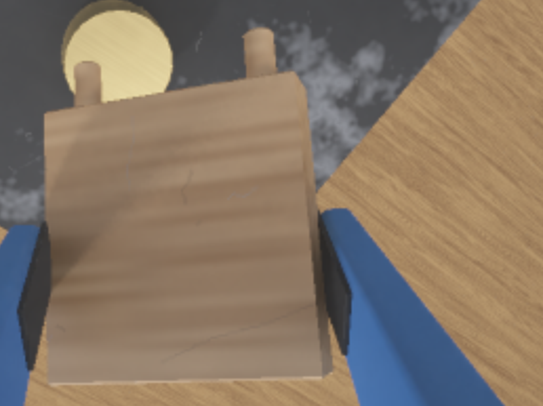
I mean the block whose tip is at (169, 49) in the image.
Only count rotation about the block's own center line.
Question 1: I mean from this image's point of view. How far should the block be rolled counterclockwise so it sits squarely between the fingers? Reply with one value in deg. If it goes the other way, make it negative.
-20
